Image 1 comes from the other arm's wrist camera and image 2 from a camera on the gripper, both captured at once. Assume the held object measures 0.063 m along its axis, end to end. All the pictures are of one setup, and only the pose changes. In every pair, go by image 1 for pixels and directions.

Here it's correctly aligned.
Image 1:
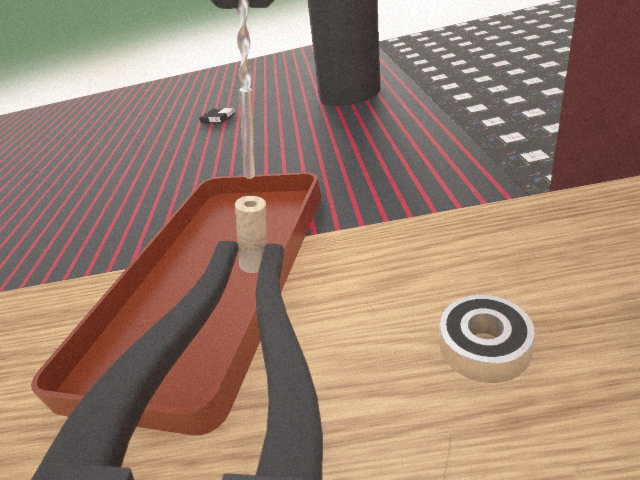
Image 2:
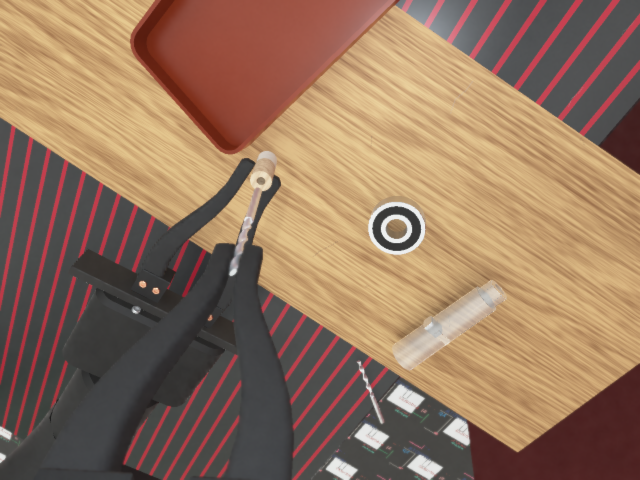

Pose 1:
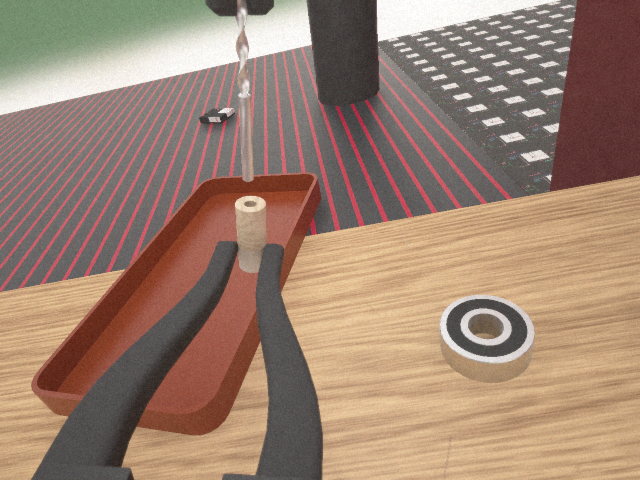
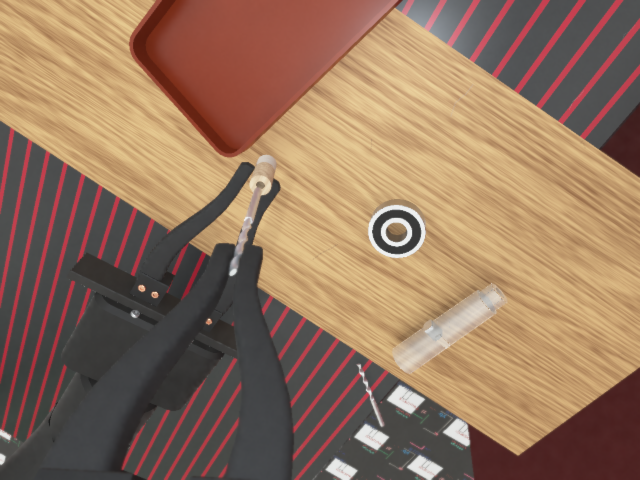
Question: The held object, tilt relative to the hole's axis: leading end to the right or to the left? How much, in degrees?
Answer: 0 deg
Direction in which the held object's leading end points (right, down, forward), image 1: [-0.06, 0.80, 0.60]
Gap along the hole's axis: 9 mm

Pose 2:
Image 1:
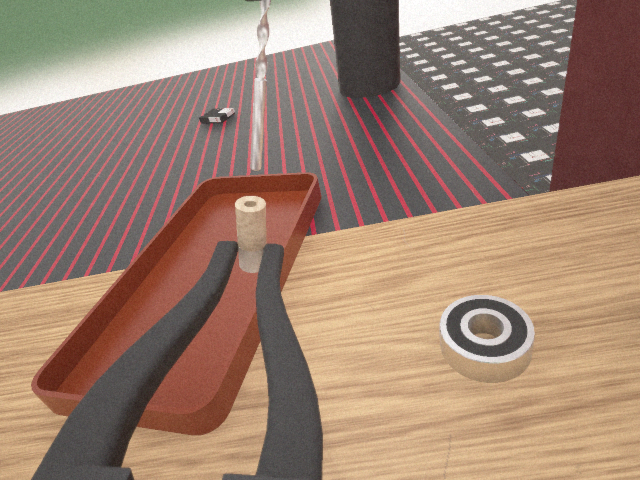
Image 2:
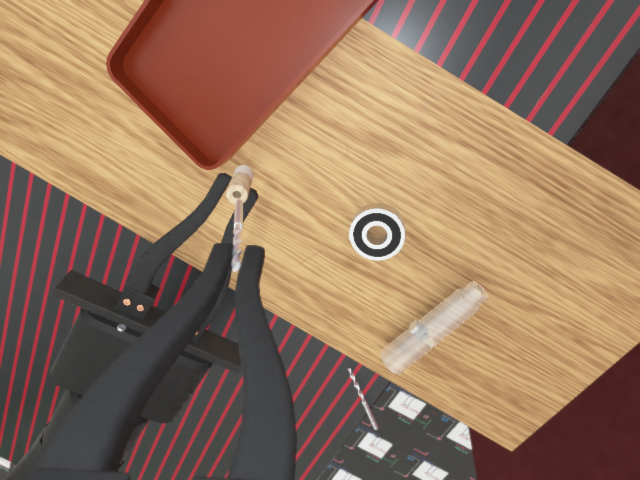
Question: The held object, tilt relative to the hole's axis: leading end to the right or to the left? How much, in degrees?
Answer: Left, 5 deg
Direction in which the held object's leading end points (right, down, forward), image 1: [-0.12, 0.87, 0.47]
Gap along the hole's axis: 12 mm

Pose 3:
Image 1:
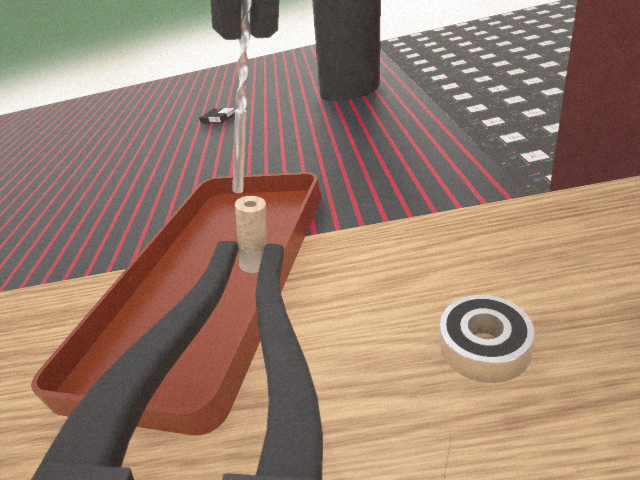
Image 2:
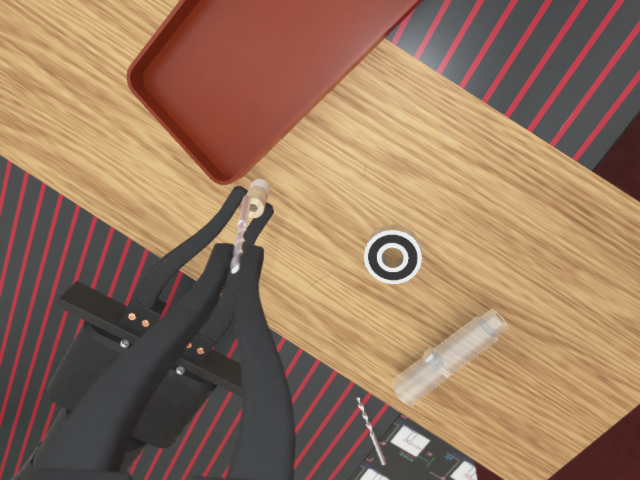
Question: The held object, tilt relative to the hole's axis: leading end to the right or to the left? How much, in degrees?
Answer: Left, 5 deg
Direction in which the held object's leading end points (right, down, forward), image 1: [-0.14, 0.82, 0.56]
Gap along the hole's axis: 2 mm

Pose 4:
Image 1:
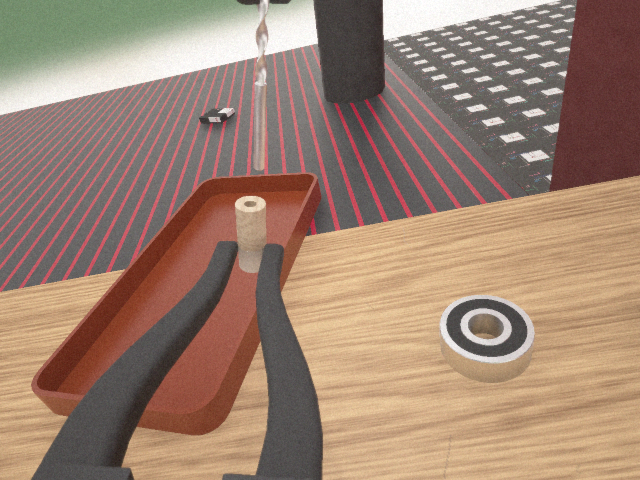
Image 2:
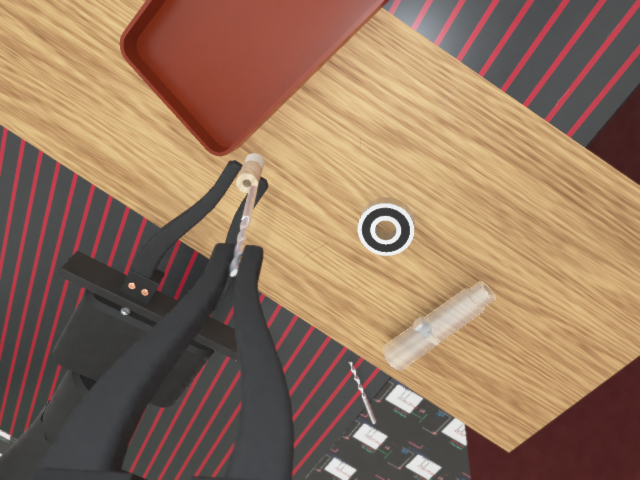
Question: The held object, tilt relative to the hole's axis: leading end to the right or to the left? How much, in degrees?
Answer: Left, 2 deg
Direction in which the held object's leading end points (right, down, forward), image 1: [-0.10, 0.80, 0.60]
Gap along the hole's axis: 11 mm
